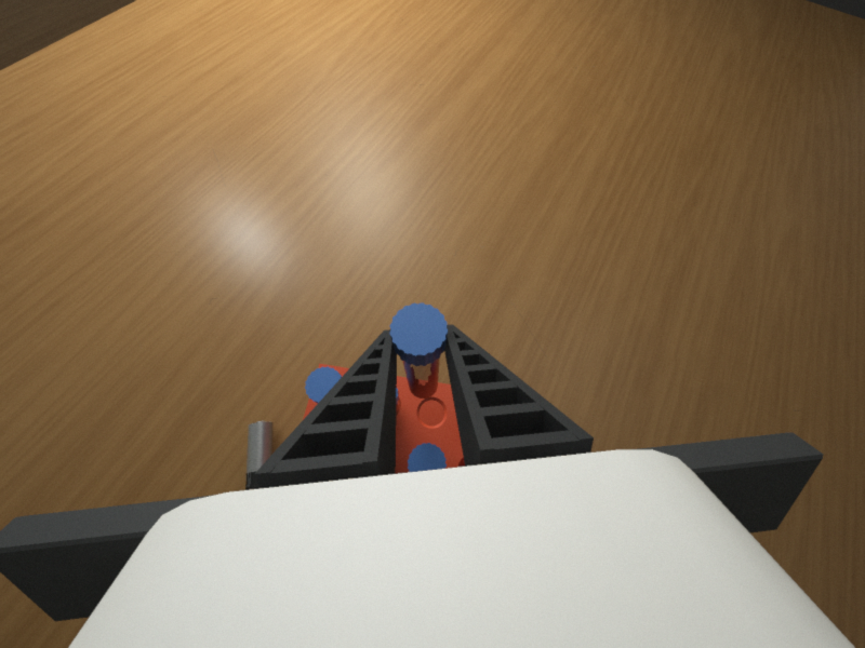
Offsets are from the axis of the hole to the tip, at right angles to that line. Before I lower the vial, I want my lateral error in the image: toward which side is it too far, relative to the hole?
The left.
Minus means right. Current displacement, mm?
6.5 mm
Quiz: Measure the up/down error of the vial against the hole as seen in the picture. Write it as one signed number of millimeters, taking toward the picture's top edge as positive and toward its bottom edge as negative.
+8.2 mm
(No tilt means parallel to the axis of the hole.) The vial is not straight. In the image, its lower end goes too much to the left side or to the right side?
right
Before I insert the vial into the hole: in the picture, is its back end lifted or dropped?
Lifted
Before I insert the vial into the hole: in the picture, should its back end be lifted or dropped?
Dropped
